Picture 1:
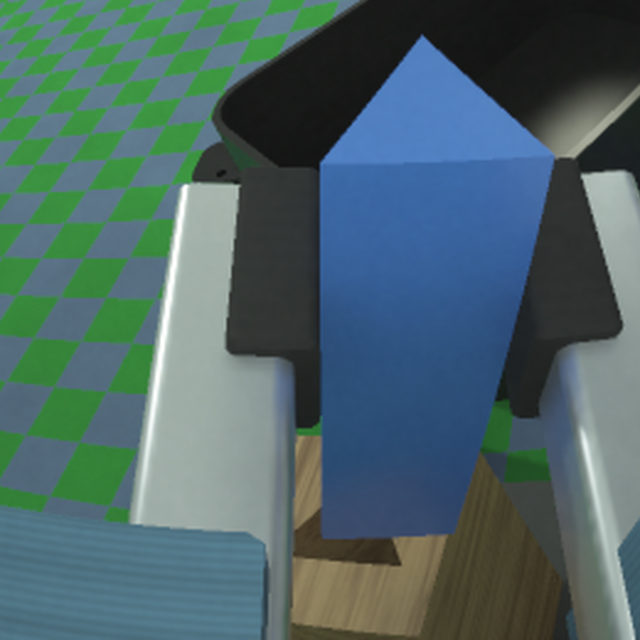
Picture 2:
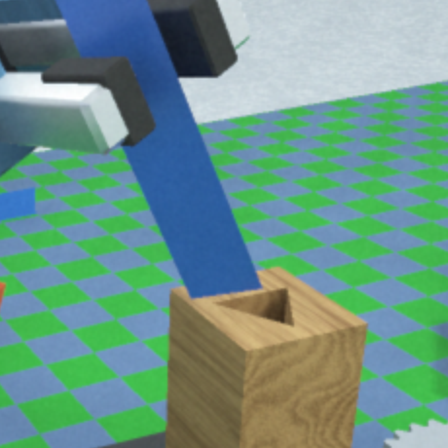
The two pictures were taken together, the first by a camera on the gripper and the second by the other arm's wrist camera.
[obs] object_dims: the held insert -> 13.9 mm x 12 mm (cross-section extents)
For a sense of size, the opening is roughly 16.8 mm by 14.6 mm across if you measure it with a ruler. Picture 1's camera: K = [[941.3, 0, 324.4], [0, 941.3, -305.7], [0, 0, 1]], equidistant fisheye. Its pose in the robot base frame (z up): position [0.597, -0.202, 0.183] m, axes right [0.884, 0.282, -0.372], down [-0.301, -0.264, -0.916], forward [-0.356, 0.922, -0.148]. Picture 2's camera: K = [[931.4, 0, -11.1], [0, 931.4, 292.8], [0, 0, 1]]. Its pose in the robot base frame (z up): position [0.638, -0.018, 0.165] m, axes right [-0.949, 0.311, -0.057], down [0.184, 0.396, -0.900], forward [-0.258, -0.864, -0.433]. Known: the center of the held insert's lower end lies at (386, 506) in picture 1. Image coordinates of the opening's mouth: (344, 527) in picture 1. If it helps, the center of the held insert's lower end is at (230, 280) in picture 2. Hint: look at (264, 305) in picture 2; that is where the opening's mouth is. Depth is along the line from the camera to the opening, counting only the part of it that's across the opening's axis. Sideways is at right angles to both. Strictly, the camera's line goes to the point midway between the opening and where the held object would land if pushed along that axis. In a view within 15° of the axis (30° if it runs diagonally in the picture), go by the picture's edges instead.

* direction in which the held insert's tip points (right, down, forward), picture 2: [0.45, 0.77, 0.46]
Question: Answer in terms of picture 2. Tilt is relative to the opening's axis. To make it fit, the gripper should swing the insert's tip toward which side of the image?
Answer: Left
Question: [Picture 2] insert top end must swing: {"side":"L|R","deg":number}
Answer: {"side":"R","deg":21}
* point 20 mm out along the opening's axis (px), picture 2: (271, 207)
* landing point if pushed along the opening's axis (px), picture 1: (406, 531)
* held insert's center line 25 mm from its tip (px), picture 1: (399, 410)
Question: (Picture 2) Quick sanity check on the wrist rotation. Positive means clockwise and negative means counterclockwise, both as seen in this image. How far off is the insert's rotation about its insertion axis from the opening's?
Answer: -16°
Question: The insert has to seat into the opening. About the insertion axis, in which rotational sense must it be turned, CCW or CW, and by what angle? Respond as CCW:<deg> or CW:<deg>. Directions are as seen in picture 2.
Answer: CW:16
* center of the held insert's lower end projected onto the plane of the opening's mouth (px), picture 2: (228, 312)
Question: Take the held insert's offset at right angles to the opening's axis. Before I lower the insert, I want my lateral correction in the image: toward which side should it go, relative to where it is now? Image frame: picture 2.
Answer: The right.
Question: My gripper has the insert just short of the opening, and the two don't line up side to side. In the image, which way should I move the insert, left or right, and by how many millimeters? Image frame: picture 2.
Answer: Right, 6 mm
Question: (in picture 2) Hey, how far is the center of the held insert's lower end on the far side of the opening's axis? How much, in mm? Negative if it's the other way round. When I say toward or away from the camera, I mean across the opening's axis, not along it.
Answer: -4
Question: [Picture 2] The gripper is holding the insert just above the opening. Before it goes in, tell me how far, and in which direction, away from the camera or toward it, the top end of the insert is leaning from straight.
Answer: 11 degrees, toward the camera
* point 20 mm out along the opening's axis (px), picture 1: (274, 445)
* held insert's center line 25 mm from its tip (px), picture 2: (183, 169)
